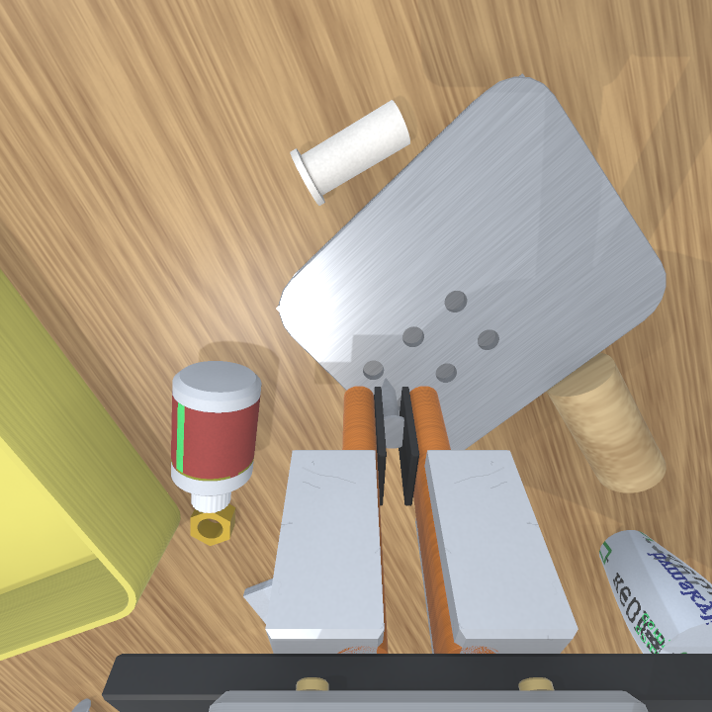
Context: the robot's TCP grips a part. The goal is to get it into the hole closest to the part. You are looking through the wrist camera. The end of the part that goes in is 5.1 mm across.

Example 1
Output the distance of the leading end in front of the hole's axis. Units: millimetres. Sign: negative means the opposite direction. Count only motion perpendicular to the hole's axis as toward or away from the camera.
-3
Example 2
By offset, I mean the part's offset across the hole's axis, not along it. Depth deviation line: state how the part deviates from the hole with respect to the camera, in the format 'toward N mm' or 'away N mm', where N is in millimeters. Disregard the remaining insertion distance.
away 3 mm
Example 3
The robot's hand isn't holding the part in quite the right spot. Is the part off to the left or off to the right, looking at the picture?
It's off to the right.
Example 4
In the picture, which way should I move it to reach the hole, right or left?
left
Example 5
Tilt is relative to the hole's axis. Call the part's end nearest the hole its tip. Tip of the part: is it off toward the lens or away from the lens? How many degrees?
Toward the lens, 10°
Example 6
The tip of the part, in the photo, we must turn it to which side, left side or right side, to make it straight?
left
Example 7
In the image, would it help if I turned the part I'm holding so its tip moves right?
No
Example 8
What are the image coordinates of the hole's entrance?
x=373, y=370
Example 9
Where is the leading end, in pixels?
x=385, y=379
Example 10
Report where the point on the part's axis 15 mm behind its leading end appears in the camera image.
x=389, y=407
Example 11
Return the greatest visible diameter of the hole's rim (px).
21
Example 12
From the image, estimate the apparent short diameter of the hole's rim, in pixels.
19
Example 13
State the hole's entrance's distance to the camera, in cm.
13.7 cm
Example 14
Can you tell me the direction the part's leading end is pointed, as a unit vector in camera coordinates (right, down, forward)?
[0.00, -0.51, 0.86]
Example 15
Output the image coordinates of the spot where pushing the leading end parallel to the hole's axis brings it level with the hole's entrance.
x=385, y=376
